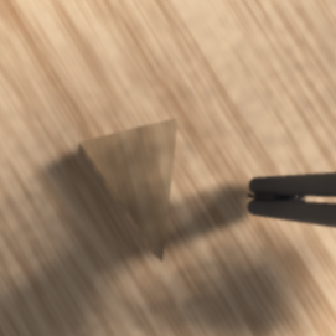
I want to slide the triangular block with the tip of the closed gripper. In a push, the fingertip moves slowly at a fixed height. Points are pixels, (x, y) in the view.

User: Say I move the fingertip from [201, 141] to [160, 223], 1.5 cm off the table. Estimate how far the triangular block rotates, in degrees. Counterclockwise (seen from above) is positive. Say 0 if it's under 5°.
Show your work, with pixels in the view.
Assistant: In the view, it goes mostly down.
The center of mass is at [135, 174].
The push's line passes right of the center of mass.
Pushing down, right of the center of mass, turns it clockwise.
Answer: -12
